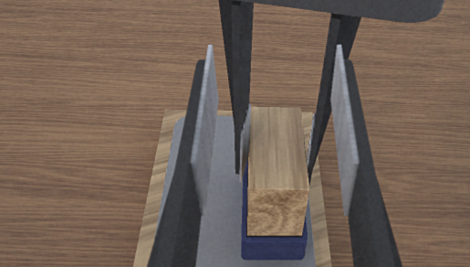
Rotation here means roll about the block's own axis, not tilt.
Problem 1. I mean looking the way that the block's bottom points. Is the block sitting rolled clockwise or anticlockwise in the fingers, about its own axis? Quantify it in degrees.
11° anticlockwise

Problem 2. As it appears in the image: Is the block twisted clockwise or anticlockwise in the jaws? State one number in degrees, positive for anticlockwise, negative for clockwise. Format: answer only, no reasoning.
11

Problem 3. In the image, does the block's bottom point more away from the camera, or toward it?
Away
